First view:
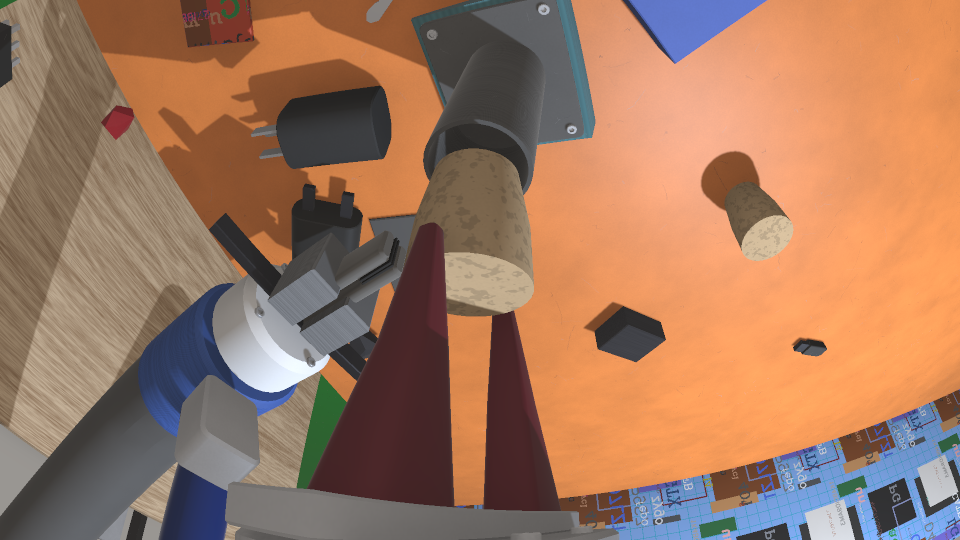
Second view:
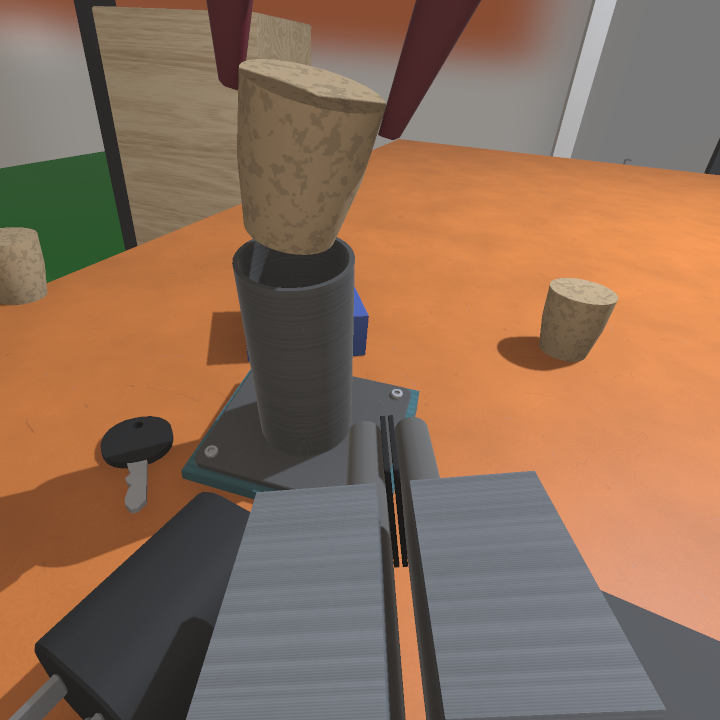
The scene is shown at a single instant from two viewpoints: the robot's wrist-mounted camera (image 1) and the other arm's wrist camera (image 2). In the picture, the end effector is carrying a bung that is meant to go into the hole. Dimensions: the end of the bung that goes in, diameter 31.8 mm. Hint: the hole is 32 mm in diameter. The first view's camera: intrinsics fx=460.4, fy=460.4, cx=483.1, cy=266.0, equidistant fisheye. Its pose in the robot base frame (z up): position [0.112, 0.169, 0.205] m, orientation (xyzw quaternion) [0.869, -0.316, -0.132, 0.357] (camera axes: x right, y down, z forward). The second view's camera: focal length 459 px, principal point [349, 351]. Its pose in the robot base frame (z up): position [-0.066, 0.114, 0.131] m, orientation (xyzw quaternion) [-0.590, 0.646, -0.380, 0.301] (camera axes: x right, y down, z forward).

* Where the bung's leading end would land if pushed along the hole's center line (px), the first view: [480, 164]

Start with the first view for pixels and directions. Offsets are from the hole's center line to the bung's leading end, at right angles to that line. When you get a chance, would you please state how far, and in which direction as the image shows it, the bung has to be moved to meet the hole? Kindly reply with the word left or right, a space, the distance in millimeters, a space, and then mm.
left 0.7 mm

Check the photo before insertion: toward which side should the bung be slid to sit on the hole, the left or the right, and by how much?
The left, 0.7 mm

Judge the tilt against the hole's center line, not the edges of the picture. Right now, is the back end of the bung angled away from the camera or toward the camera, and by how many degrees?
Away from the camera, 9.9 degrees
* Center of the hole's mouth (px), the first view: [477, 168]
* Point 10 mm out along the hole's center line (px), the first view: [471, 187]
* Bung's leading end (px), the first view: [476, 178]
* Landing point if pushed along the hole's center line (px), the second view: [292, 254]
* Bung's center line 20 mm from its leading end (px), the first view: [471, 234]

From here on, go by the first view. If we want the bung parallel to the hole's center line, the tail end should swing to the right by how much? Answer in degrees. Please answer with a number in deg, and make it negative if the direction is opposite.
-8.6
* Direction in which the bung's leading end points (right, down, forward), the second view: [-0.24, 0.72, 0.66]
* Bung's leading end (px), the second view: [290, 229]
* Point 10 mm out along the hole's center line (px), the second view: [291, 224]

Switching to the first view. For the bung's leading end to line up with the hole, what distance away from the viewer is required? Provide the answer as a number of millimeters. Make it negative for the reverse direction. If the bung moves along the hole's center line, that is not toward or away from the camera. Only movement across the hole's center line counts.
1.8
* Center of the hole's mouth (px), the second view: [294, 257]
